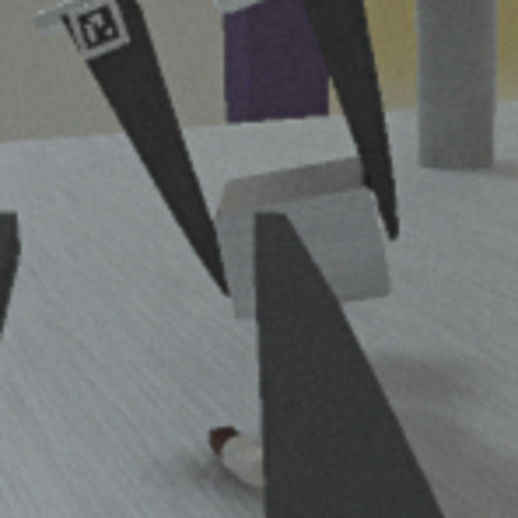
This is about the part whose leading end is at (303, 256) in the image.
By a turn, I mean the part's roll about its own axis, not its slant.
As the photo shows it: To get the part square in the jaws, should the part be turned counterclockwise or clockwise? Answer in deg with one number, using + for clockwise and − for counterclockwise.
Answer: -9.9
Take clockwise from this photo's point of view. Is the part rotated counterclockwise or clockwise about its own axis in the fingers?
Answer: Clockwise
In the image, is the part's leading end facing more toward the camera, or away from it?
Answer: Toward
